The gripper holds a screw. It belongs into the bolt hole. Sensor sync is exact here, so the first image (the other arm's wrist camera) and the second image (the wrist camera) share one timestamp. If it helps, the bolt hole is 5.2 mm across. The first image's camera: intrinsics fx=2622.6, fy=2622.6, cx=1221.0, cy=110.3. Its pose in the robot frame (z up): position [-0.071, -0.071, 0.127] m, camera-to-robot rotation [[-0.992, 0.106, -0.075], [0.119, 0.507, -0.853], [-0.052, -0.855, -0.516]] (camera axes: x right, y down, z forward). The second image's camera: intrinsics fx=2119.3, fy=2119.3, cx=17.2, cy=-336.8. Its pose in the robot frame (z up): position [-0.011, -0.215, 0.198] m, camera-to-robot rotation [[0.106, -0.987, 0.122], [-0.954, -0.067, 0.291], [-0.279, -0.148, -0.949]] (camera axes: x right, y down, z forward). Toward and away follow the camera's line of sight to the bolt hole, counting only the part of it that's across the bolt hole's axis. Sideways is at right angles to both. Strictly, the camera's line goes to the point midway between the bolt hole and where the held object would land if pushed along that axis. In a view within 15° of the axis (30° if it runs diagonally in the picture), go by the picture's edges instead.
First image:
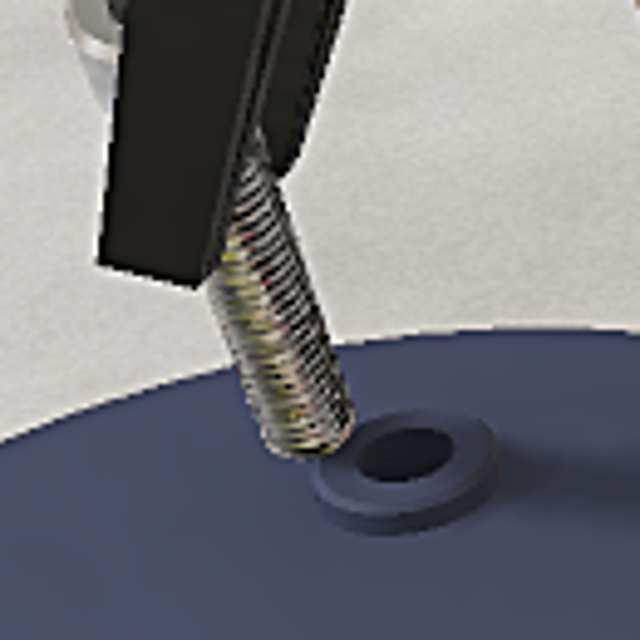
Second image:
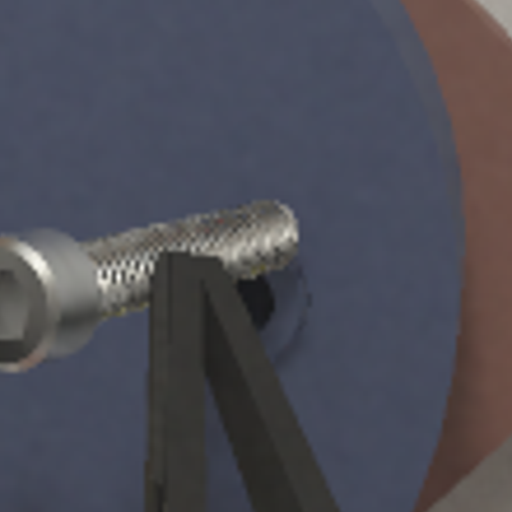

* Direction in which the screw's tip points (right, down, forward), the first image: [-0.05, 0.66, 0.75]
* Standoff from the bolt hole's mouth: 1.0 mm

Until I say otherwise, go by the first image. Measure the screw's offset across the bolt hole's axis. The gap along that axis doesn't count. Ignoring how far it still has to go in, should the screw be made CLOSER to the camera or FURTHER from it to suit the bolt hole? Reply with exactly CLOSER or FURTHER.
CLOSER

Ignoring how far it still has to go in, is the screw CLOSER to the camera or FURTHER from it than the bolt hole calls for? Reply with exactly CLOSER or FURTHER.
FURTHER
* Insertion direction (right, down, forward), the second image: [0.22, 0.09, 0.97]
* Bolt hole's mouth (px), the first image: (405, 455)
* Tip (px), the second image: (271, 233)

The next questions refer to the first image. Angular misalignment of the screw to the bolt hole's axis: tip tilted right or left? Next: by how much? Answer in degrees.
Right, 5 degrees

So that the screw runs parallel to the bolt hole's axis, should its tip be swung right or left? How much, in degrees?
Left, 5 degrees
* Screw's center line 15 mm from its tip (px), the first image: (248, 255)

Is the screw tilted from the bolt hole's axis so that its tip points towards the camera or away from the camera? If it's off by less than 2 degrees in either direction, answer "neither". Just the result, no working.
Away
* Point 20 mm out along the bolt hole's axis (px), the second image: (199, 364)
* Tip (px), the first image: (309, 425)
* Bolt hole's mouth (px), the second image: (238, 300)
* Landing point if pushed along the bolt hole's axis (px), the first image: (312, 440)
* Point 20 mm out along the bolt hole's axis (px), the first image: (347, 127)
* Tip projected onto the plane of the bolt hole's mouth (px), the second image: (272, 231)

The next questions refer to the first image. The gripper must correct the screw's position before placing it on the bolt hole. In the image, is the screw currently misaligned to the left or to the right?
To the left

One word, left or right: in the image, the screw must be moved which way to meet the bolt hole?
right
